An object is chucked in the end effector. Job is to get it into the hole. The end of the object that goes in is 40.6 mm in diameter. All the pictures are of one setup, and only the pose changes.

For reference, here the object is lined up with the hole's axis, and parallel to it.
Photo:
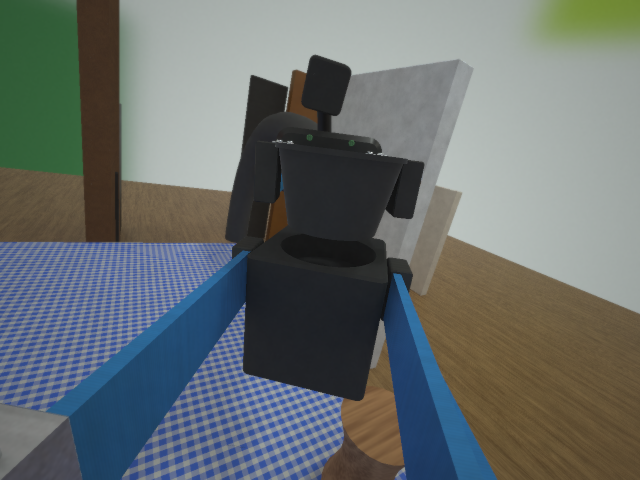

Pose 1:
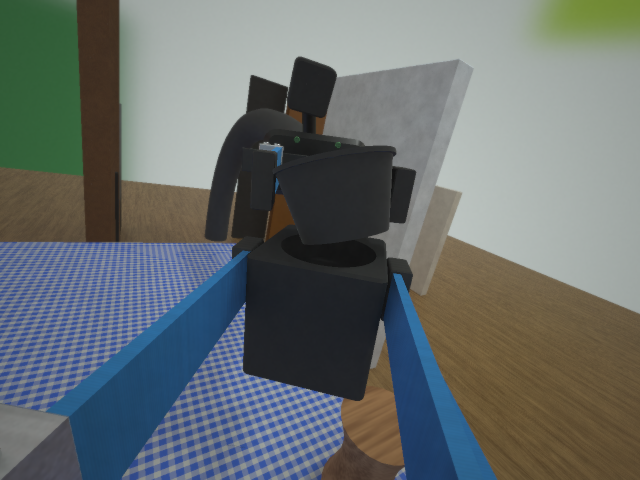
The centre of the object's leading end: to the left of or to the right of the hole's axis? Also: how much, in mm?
6.8 mm right
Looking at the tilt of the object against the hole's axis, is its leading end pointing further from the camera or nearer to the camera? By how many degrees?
10 degrees nearer
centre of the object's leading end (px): (345, 235)
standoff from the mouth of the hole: 7.0 mm
